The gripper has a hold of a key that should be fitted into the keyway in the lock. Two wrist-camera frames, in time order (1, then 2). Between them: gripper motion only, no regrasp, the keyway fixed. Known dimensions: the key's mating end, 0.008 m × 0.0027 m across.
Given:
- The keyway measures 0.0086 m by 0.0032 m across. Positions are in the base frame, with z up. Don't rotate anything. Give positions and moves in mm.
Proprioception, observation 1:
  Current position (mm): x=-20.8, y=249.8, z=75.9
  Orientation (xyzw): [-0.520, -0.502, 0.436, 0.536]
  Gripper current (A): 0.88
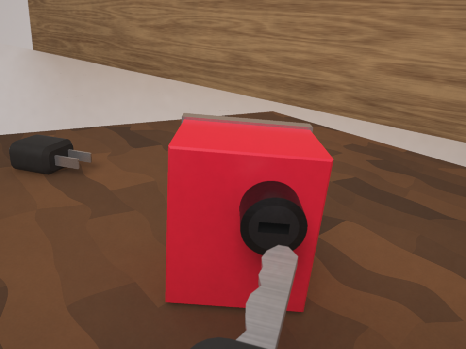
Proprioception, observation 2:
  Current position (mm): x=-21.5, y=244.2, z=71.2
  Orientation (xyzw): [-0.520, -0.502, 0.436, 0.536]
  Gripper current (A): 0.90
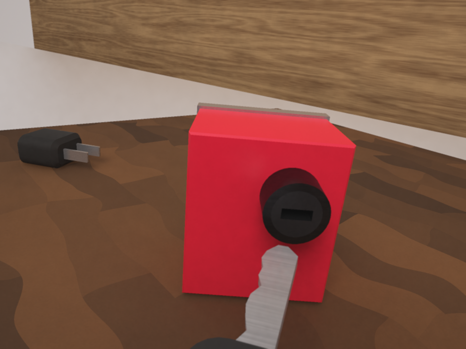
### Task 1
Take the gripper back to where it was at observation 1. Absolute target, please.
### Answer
x=-20.8, y=249.8, z=75.9
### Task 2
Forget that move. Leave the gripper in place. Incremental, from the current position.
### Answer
x=0.0, y=0.0, z=0.0
